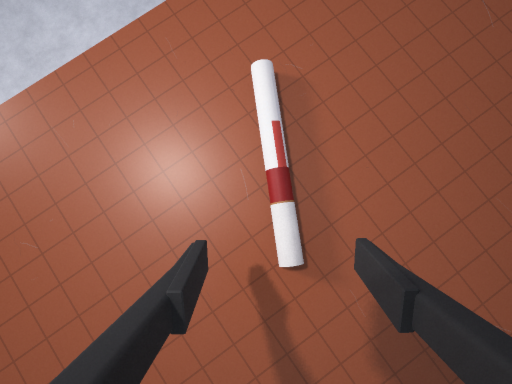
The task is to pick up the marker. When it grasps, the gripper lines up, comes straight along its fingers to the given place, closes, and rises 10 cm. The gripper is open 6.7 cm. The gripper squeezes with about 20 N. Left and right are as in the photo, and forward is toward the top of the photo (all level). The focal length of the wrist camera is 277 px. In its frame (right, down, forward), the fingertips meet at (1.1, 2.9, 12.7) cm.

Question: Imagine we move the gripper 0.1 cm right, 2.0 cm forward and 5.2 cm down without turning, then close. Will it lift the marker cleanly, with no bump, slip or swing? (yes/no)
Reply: yes

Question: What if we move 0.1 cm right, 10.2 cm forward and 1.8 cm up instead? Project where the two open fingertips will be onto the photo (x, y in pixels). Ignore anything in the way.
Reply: (209, 23) and (360, 21)

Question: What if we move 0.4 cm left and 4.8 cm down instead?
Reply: (216, 248) and (322, 247)
